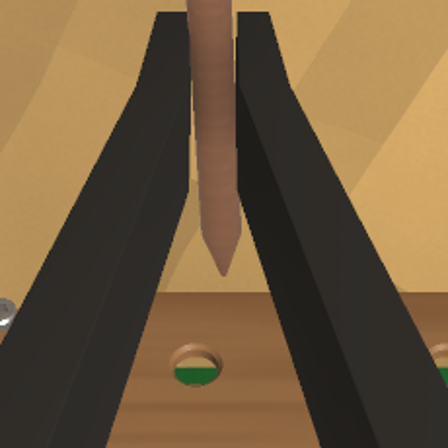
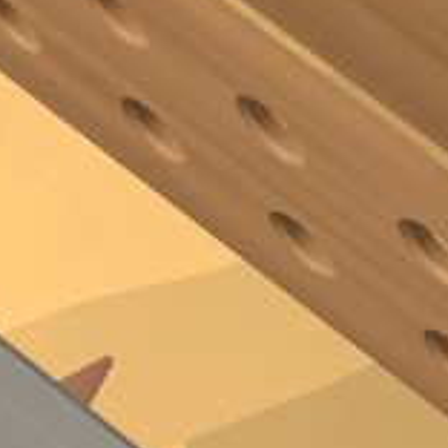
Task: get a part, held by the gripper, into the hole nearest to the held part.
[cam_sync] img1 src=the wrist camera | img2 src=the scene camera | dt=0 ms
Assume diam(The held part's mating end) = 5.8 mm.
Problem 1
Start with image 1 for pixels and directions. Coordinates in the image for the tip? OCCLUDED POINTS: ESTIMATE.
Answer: [223, 274]
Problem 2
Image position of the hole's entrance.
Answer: [195, 364]
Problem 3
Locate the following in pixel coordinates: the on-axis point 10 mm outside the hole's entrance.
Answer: [195, 318]
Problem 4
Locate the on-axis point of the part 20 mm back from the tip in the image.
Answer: [218, 172]
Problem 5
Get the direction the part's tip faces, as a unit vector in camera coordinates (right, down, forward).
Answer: [0.04, 0.86, 0.51]
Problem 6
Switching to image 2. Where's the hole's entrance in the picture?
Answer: [302, 244]
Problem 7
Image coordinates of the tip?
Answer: [110, 358]
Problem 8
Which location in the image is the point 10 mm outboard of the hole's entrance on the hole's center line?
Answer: [227, 315]
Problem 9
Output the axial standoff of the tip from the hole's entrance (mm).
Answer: 20.6 mm
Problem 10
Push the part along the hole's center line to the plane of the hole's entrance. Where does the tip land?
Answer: [267, 211]
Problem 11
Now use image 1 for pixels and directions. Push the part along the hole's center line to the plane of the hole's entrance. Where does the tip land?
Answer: [223, 371]
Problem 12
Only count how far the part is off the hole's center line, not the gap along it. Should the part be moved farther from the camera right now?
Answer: Yes
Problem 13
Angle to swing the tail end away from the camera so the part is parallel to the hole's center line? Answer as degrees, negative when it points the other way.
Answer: +1
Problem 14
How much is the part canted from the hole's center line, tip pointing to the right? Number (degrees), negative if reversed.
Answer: +2
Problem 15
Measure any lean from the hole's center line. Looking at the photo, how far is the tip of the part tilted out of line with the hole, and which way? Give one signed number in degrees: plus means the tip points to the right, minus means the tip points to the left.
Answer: 2°
